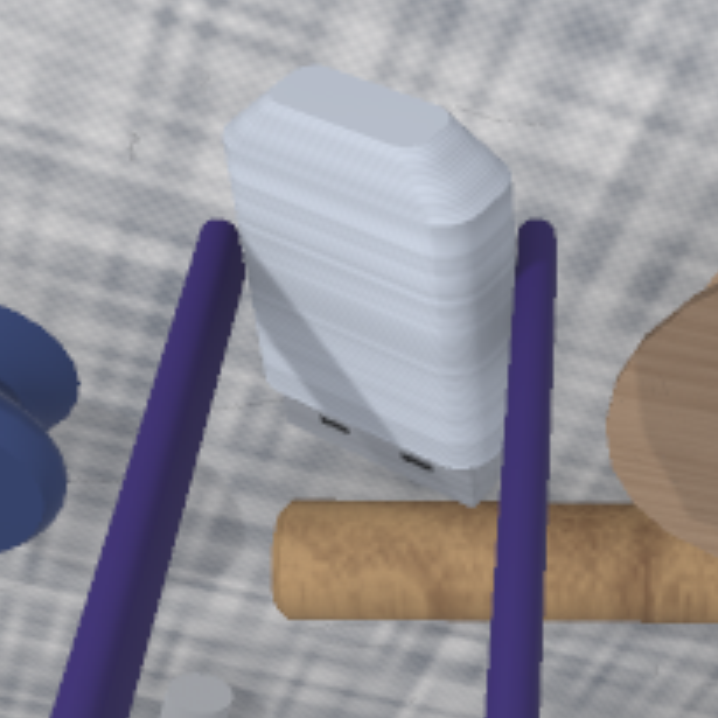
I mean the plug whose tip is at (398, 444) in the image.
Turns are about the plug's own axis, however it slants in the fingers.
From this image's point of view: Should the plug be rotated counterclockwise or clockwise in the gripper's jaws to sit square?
counterclockwise
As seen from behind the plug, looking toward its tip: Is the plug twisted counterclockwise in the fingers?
no
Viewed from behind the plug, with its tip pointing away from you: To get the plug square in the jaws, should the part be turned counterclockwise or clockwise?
counterclockwise
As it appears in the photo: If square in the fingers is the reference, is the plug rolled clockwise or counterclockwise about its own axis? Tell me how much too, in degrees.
clockwise, 31 degrees
